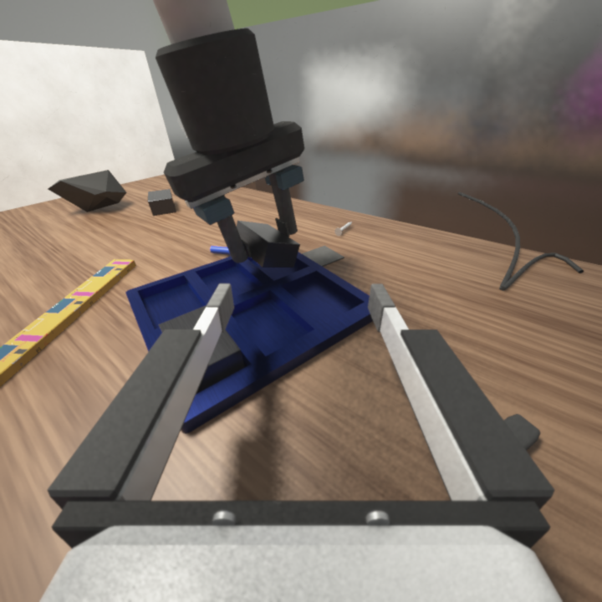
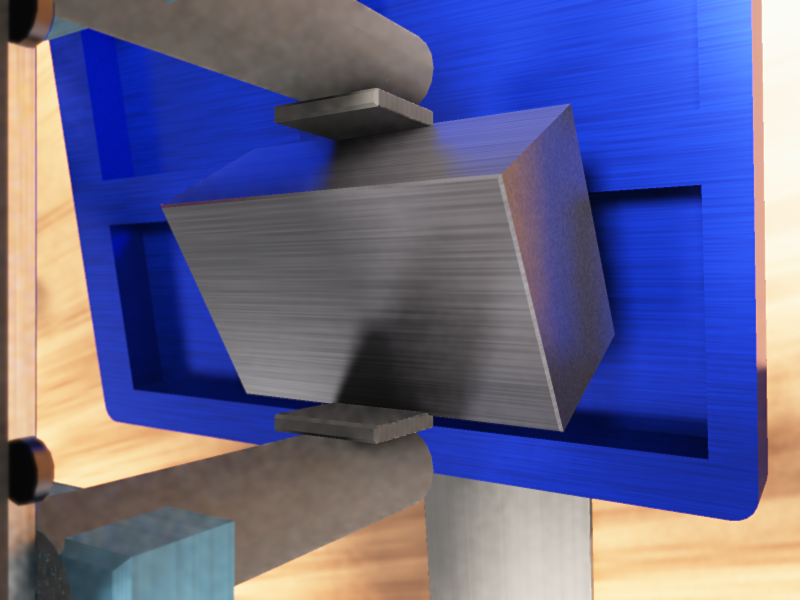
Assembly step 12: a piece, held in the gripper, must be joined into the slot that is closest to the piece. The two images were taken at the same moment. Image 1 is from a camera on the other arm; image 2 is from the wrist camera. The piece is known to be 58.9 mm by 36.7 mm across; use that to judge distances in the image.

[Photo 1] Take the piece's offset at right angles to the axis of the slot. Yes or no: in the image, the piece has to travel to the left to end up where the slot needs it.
No
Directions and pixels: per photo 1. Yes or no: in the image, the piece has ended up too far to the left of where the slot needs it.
Yes
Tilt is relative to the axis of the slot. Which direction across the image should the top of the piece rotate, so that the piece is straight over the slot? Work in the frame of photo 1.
Left
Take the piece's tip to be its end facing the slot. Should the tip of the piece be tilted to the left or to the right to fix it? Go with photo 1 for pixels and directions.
The tip should be tilted to the right.
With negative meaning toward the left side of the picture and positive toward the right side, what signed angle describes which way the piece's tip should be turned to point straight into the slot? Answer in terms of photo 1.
+19°
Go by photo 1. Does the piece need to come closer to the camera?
No.
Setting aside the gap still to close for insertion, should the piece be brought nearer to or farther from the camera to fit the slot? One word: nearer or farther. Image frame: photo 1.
farther
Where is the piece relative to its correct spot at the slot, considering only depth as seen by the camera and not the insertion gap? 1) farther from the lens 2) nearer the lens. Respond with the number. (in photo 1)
2
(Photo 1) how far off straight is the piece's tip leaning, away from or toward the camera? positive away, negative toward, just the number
-9°
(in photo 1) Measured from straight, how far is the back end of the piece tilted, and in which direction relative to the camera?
9°, away from the camera
